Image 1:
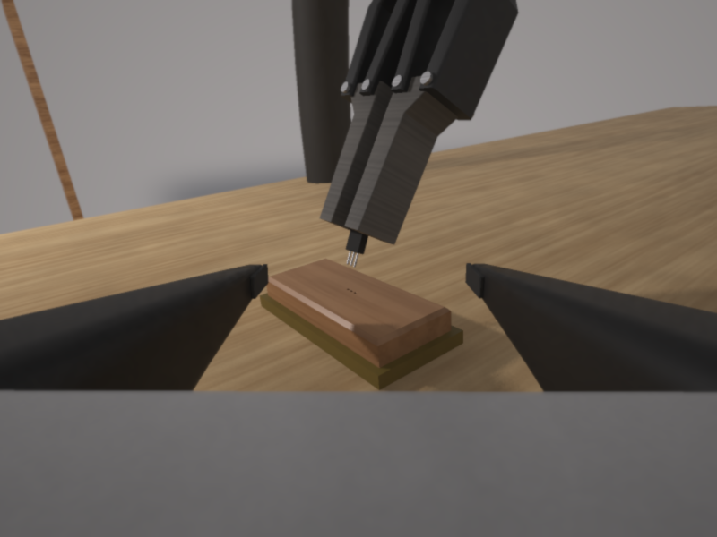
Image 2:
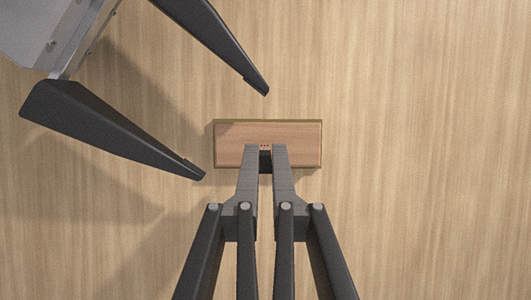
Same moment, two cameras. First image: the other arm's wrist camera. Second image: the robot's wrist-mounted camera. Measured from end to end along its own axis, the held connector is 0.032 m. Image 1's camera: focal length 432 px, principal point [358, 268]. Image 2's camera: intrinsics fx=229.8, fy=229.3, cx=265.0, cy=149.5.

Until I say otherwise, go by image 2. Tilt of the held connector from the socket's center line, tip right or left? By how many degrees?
Left, 0.9°
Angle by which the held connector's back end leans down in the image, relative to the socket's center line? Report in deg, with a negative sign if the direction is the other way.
24.9
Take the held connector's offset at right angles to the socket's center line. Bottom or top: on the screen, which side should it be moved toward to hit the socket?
top
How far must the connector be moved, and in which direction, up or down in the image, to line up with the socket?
1.0 mm up
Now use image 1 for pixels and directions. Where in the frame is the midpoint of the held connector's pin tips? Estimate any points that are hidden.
[351, 265]
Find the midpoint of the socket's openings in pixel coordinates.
[351, 291]
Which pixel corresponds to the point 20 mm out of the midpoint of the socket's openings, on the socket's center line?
[347, 247]
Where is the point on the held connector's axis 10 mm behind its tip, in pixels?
[356, 242]
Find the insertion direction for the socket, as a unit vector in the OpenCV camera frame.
[0.09, 0.93, 0.36]
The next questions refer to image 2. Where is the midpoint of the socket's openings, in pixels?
[264, 145]
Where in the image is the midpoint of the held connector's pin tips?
[264, 147]
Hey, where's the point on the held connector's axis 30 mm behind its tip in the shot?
[265, 170]
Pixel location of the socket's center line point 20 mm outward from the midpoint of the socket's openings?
[264, 147]
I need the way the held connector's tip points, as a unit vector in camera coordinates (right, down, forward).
[-0.03, -0.49, 0.87]
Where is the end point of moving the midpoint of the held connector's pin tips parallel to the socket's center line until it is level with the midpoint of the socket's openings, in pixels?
[264, 146]
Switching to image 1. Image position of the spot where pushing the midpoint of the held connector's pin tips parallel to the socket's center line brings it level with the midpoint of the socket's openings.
[353, 290]
